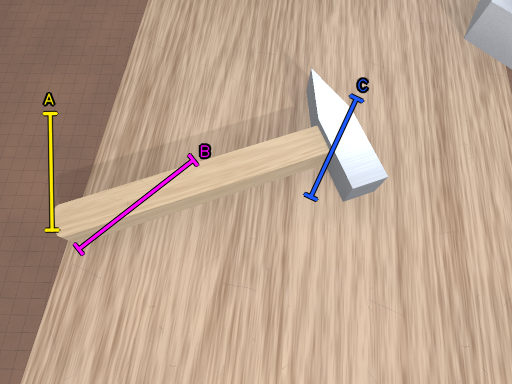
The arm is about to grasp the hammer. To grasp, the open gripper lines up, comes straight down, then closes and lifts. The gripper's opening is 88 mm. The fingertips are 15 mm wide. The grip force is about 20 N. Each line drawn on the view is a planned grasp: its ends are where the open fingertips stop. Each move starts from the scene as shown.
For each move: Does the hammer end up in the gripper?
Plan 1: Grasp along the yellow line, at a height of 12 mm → No
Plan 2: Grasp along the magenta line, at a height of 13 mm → No
